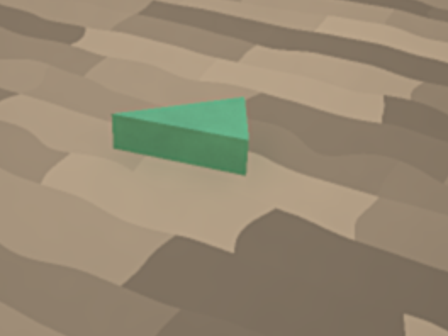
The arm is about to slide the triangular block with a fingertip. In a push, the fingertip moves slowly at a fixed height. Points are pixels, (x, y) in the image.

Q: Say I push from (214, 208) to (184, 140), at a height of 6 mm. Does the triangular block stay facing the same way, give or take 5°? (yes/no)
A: no
